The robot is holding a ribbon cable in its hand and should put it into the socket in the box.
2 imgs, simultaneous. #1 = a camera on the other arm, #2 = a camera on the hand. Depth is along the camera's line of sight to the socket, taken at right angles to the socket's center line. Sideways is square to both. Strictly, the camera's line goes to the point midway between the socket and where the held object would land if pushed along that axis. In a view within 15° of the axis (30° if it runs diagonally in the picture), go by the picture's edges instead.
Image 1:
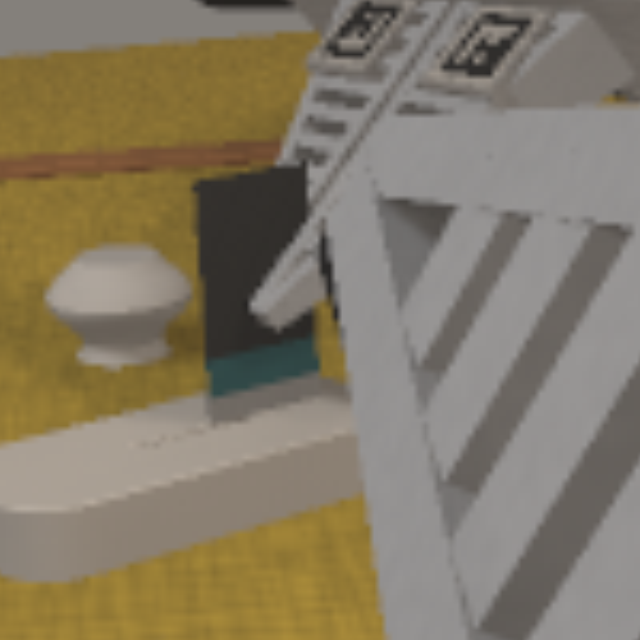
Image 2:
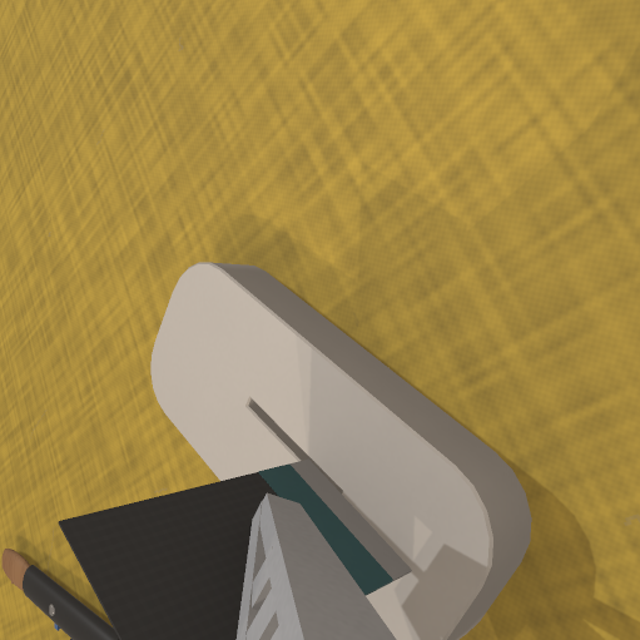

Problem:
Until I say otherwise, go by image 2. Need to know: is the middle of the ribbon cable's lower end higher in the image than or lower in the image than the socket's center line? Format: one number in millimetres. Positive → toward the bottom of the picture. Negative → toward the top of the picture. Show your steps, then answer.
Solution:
Tip at [356, 511], socket at [290, 445]
Gap along the axis ≈ 0.1 mm
Pushed straight in, it lands at [356, 511]
Its miss has a component of 81.2 px toward the bottom of the picture
Scale that way ≈ 7.46 px/mm
Offset = 81.2 / 7.46 = 10.9 mm
Final answer: 10.9
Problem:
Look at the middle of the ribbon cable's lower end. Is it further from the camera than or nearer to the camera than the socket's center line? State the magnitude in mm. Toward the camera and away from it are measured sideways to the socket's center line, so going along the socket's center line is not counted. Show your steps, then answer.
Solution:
Image 2: tip at [356, 511], socket at [290, 445]
Image 1: tip at [266, 410], socket at [191, 431]
Let g be the gap along the axis, d the offset away from image 2's camera, and s the offset downward in image 2
s ≈ 10.9 mm
In image 2 it looks -6.6 mm out along the axis: 0.7 g + 0.71 d - 0.06 s = -6.6
In image 1 it looks 2.6 mm out along the axis: 0.94 g - 0.33 d - 0.04 s = 2.6
Solving: g = 0.2 mm, d = -8.6 mm
Final answer: 8.6 mm nearer
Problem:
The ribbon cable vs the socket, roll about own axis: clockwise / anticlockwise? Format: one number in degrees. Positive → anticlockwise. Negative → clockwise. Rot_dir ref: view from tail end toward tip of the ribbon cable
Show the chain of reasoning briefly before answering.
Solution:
Across its tip, its midline runs from [310, 462] to [408, 568]
Matched to the socket, that would run from [309, 463] to [409, 567]
So it's rolled about 2° clockwise
Final answer: -2
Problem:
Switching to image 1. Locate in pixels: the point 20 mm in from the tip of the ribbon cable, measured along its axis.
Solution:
[257, 285]
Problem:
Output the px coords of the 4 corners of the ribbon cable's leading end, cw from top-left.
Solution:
[212, 423], [317, 396], [318, 397], [213, 423]
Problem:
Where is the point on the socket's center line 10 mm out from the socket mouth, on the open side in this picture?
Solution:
[186, 368]
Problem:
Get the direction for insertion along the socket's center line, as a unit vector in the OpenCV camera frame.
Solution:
[0.08, 0.98, 0.19]
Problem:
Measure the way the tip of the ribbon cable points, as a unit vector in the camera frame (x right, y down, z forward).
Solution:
[0.08, 0.98, 0.19]
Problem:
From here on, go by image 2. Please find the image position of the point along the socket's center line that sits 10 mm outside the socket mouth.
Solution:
[240, 456]
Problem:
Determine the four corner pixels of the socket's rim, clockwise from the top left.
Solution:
[250, 398], [341, 491], [336, 499], [246, 405]
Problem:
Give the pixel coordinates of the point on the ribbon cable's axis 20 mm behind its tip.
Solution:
[245, 551]
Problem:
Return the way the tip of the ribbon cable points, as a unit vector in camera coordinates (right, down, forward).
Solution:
[0.71, 0.01, 0.70]
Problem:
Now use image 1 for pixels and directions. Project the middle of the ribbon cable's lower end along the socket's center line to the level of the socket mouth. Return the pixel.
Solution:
[266, 410]
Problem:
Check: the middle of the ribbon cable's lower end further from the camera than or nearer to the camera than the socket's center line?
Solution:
Further
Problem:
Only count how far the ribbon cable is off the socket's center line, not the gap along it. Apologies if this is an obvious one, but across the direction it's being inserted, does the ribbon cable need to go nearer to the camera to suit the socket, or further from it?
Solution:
nearer
